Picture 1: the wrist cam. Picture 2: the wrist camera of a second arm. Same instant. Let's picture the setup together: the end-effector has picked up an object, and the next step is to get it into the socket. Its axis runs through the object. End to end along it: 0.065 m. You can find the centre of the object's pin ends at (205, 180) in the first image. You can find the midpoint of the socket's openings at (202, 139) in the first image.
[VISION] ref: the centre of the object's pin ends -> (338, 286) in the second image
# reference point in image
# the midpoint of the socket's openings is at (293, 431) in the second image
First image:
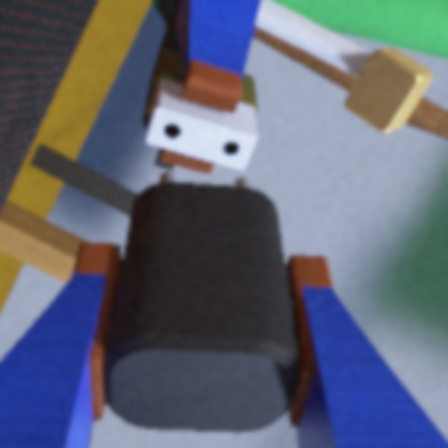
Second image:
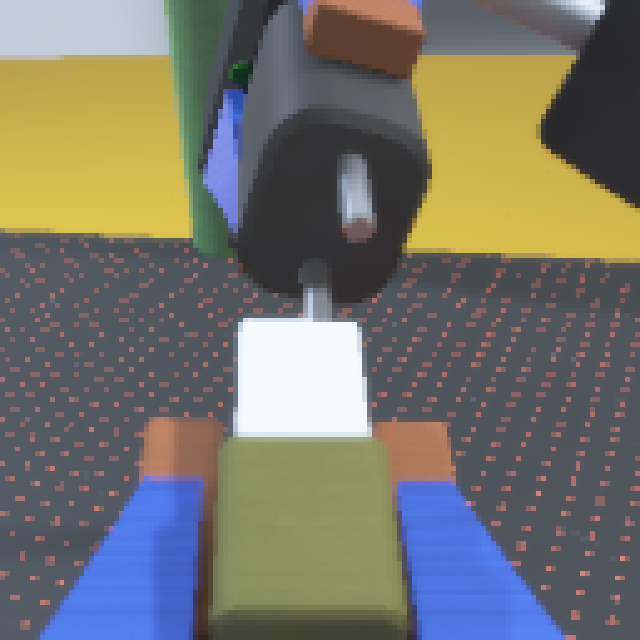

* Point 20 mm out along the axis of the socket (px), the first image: (200, 176)
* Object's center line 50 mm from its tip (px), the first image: (202, 327)
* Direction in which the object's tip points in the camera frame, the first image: [-0.03, -0.61, 0.79]
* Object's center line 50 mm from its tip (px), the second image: (324, 124)
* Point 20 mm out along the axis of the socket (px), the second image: (291, 329)
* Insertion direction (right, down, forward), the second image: [0.05, 0.62, -0.78]
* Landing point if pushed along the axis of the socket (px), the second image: (351, 437)
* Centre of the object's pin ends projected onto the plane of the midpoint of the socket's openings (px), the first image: (206, 120)

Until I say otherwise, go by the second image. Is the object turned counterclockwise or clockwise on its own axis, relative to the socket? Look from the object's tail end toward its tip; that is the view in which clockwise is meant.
Counterclockwise

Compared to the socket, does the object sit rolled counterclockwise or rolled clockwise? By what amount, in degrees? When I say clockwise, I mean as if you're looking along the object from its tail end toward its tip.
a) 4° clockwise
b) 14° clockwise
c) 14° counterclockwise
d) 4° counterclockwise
c

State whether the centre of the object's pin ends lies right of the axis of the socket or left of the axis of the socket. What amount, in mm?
Right, 6.7 mm

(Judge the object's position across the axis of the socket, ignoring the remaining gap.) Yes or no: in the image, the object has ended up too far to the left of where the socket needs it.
No

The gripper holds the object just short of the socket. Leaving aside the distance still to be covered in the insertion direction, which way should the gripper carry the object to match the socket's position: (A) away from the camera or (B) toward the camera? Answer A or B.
B

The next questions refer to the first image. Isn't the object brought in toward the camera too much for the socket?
Yes
